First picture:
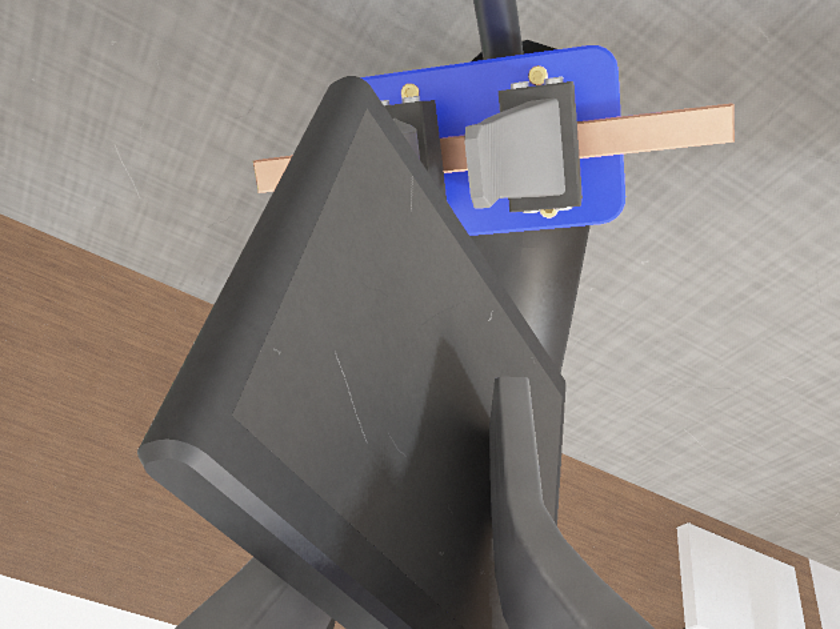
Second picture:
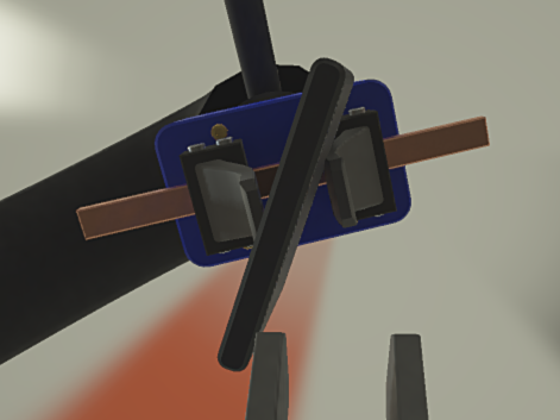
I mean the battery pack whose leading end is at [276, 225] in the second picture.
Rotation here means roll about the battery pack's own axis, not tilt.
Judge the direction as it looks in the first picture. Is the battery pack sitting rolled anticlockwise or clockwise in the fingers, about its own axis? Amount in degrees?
anticlockwise, 31.7°
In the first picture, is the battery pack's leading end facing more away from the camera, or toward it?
away
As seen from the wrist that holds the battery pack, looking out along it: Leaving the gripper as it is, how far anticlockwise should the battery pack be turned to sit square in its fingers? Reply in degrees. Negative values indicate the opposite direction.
-31.7
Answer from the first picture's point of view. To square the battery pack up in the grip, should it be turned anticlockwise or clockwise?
clockwise
